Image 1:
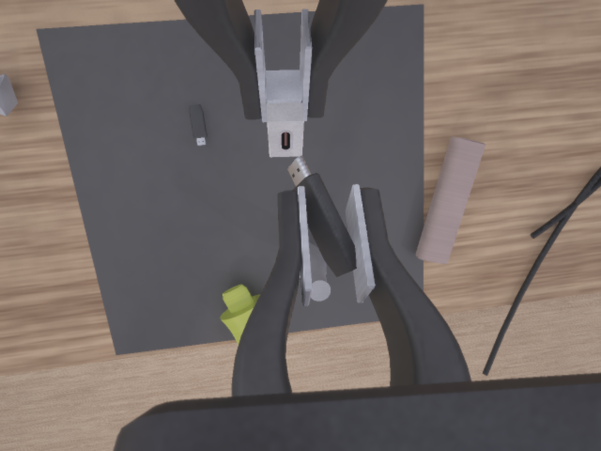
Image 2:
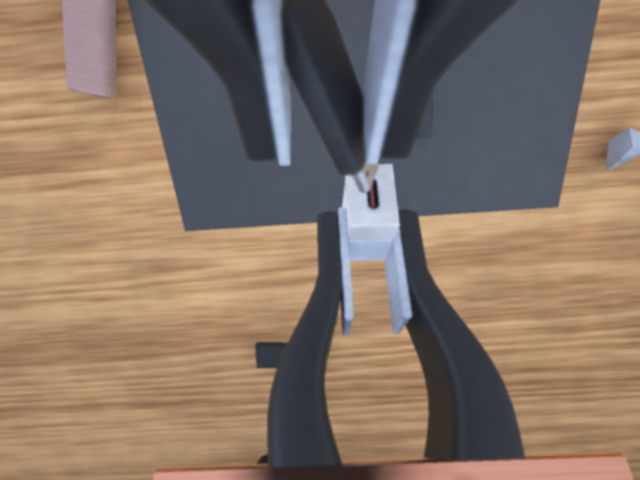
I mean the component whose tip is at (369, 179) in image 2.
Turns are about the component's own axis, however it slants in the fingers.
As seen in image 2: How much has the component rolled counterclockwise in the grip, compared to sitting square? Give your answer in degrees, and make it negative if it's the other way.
-25
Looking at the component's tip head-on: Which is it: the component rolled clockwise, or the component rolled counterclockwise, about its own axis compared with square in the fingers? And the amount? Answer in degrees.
counterclockwise, 25°
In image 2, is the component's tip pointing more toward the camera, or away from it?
away
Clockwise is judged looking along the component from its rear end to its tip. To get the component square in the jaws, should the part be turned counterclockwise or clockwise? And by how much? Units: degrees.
counterclockwise, 25°
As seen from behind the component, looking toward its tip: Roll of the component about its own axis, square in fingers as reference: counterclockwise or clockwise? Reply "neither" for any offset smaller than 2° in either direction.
clockwise
